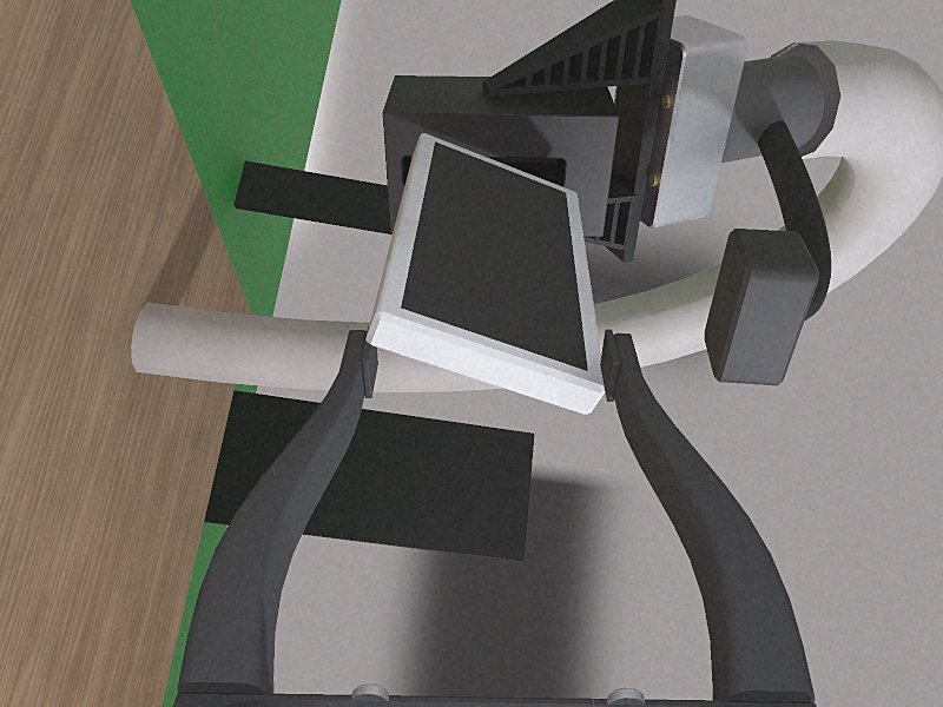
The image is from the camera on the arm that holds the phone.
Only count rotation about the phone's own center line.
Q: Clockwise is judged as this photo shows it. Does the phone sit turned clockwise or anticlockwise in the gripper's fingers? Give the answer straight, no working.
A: Clockwise
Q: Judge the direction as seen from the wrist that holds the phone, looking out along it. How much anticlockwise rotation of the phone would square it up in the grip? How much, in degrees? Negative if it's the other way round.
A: 20.9
